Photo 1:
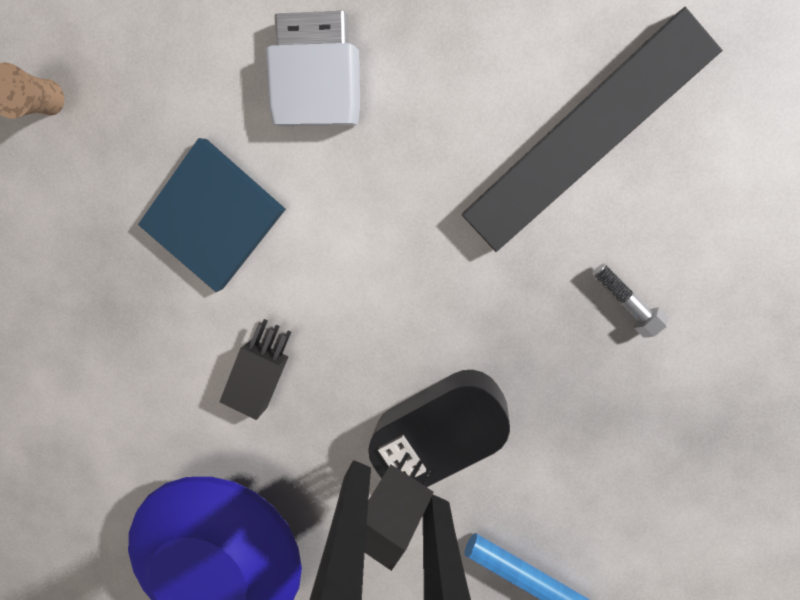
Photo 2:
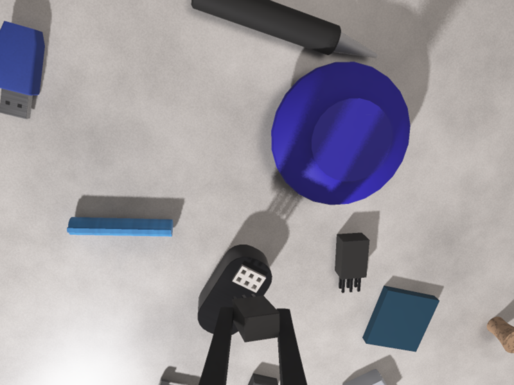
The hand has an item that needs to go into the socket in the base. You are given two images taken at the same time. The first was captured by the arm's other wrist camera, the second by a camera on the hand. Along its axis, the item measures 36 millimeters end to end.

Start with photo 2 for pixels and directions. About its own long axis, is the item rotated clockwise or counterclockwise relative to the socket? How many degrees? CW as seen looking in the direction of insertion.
Counterclockwise, 31°
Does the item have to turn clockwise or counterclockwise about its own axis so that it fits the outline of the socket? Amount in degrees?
Clockwise, 31°
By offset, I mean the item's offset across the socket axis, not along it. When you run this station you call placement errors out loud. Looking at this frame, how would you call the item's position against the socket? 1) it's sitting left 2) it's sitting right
1
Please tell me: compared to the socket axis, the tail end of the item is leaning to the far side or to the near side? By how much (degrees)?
Near side, 13°
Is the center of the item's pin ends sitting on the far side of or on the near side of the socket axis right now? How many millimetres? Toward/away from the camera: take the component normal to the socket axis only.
Far side, 5.8 mm
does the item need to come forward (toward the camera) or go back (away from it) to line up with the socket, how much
forward, 5.8 mm
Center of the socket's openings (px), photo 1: x=401, y=460
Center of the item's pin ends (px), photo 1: x=417, y=467
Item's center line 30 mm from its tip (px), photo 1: x=382, y=529
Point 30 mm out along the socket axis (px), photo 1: x=389, y=509
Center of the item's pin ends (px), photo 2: x=243, y=301
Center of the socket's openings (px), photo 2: x=249, y=279
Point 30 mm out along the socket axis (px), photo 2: x=255, y=311
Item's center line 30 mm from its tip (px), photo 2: x=258, y=322
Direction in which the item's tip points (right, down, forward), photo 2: [-0.27, -0.04, 0.96]
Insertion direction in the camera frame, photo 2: [-0.12, -0.28, 0.95]
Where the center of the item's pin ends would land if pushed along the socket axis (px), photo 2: x=241, y=290
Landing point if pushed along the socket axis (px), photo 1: x=420, y=452
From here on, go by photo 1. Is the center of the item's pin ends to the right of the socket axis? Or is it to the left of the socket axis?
Right
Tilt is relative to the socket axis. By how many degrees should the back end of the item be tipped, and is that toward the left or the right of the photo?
12°, toward the right.
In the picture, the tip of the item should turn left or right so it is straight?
left
